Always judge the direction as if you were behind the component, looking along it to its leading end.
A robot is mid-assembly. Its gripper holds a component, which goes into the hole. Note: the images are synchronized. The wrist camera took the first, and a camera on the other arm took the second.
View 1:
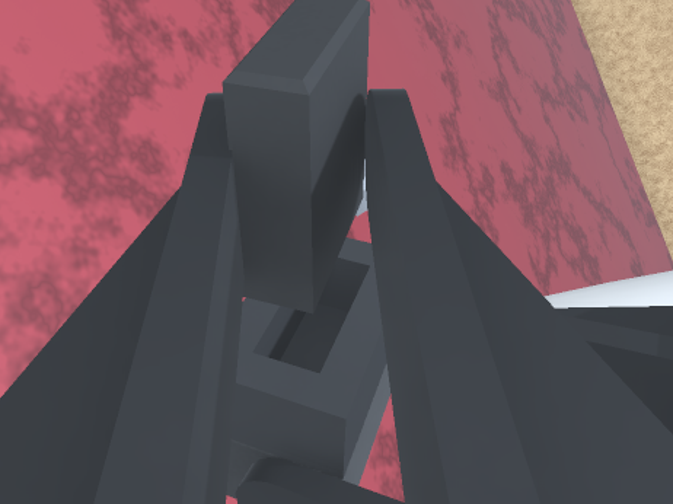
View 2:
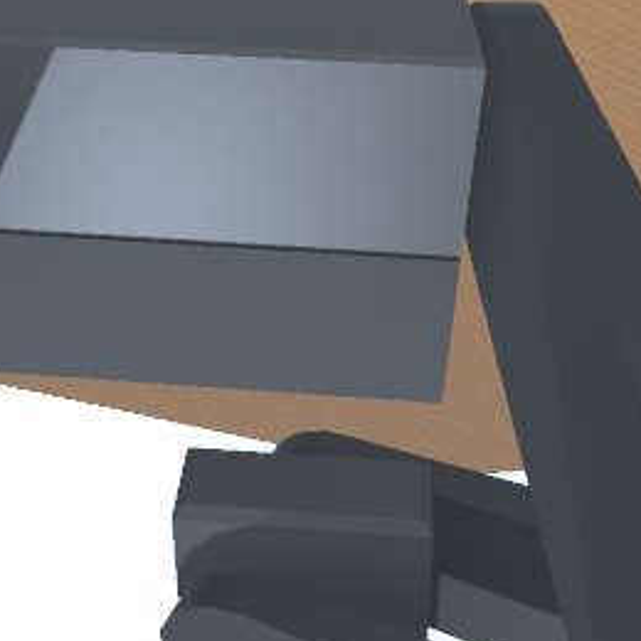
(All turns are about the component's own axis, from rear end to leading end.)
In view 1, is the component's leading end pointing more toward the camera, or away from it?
Away
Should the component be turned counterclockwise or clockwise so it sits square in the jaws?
Counterclockwise
